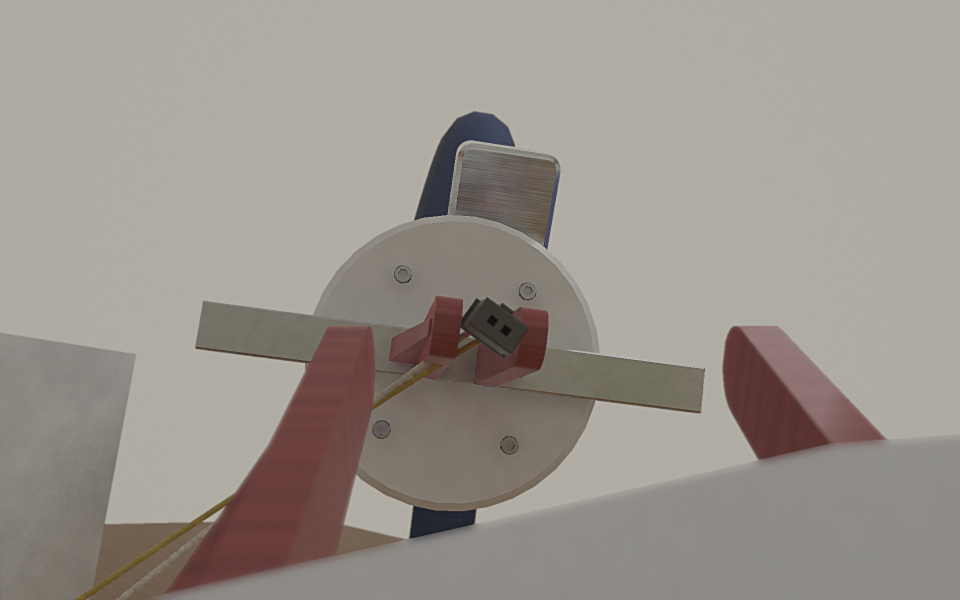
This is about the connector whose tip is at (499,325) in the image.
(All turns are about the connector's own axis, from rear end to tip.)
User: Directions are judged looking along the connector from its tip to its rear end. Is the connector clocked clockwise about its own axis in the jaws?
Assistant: Yes
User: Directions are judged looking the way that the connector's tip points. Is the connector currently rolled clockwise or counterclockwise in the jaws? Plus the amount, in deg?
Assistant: Counterclockwise, 28°
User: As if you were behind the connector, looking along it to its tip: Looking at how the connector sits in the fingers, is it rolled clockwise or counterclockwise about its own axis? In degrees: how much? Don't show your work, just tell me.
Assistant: Counterclockwise, 28°
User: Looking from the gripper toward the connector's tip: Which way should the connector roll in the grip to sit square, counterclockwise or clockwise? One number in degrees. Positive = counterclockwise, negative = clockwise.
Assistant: -28
